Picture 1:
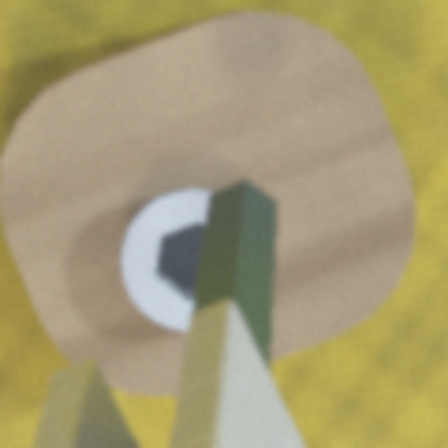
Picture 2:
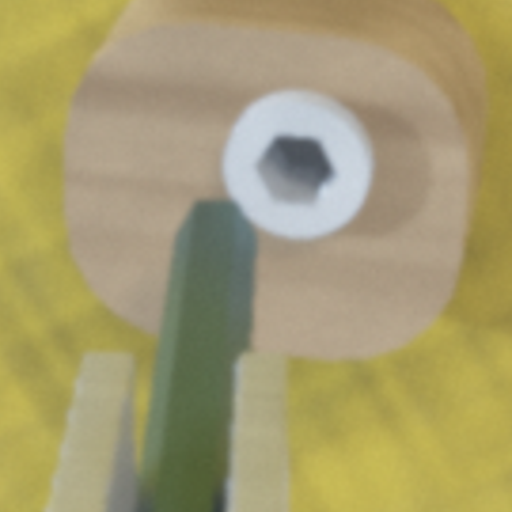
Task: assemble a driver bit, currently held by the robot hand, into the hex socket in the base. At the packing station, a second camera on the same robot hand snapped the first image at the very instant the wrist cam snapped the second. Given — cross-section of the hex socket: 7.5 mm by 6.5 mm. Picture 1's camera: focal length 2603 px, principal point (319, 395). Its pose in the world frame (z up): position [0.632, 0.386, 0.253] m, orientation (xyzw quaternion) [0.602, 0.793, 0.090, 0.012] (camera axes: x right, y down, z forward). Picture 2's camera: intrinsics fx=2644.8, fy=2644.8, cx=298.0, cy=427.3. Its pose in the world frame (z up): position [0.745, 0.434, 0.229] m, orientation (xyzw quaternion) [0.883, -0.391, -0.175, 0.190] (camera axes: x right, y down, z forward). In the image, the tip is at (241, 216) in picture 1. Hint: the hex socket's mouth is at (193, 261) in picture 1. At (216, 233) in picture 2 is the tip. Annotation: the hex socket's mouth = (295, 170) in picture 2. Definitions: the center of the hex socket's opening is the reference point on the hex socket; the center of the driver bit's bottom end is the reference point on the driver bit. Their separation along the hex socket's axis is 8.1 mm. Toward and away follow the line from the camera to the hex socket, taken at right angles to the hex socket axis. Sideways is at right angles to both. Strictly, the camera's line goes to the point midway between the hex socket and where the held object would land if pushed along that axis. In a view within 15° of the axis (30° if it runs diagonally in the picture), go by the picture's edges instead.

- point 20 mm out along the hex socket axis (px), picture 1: (203, 287)
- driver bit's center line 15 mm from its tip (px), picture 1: (236, 268)
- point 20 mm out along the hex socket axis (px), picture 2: (255, 267)
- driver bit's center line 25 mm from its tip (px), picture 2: (207, 324)
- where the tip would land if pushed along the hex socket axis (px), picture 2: (233, 195)
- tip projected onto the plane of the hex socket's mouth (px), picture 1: (236, 208)
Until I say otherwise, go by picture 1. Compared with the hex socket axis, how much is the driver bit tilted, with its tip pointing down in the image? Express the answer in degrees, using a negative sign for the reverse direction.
-11.3
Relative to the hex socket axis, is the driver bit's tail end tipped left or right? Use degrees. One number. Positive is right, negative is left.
-5.0
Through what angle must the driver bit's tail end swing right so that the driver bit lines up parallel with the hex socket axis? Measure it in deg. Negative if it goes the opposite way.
5.0
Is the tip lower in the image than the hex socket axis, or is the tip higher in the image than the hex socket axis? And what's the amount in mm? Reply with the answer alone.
4.8 mm higher
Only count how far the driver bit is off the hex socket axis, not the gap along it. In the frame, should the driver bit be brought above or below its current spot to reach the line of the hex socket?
Below
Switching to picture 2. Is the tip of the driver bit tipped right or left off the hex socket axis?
left
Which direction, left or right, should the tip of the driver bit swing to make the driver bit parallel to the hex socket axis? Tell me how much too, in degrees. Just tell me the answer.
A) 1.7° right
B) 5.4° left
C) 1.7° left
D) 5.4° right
D
